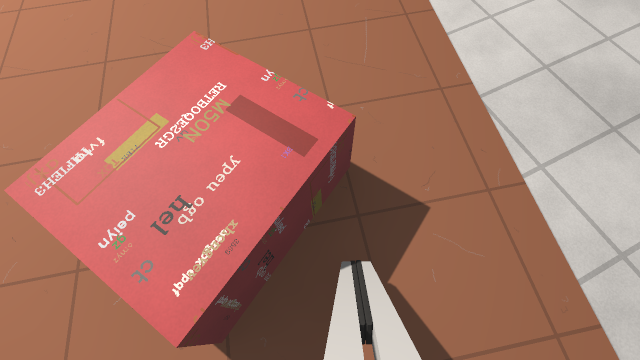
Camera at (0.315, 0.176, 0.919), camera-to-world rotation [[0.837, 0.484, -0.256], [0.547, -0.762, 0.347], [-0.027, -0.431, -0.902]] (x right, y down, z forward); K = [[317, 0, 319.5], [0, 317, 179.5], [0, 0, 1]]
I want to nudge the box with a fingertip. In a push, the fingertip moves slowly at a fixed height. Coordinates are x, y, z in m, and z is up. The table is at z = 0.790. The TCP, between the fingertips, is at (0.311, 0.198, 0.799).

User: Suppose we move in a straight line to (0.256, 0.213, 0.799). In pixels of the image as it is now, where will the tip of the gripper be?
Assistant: (262, 167)

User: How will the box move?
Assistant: It slides, and turns counterclockwise by about 20° (seen from above).

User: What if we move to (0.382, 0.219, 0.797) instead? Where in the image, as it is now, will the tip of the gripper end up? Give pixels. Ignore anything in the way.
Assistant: (565, 334)
